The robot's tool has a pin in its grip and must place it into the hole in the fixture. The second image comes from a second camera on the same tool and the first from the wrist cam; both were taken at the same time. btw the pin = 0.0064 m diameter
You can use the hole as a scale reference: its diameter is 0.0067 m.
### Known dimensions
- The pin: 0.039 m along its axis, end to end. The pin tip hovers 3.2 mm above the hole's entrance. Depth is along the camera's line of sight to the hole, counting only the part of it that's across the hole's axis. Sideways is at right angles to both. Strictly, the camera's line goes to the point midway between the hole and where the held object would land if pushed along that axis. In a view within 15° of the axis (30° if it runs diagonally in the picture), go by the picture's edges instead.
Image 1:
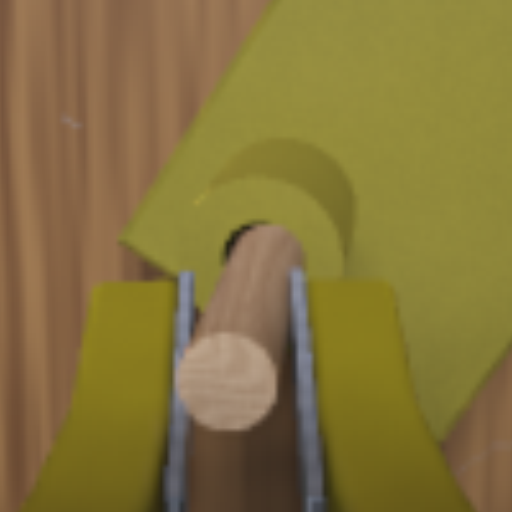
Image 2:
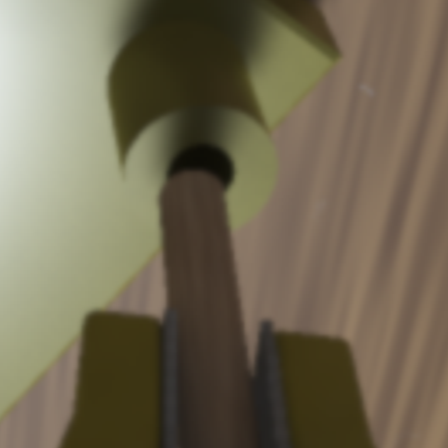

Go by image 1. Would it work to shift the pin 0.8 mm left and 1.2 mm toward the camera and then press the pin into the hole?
Not yet. That move goes the wrong way. Swing the pin's back end 5 degrees away from the camera, pivoting on its tip. Move the pin 0.8 mm left and 1.2 mm away from the camera. Then slide it straight in.
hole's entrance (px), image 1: [259, 258]
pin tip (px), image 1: [268, 260]
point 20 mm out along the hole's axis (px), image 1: [225, 327]
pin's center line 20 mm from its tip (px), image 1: [250, 312]
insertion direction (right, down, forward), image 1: [0.16, -0.24, 0.96]
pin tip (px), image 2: [191, 198]
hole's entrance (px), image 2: [201, 173]
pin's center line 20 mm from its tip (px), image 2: [207, 339]
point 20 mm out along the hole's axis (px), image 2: [233, 296]
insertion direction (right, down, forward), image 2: [-0.12, -0.52, 0.85]
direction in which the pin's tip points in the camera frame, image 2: [-0.05, -0.58, 0.81]
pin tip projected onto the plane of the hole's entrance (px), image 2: [187, 180]
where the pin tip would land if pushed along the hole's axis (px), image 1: [272, 250]

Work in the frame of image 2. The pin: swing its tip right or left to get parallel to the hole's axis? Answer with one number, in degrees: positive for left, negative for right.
5

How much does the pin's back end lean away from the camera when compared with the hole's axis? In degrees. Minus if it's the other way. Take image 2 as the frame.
3

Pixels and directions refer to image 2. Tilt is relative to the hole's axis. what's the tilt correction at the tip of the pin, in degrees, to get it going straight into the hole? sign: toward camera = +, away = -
-3°
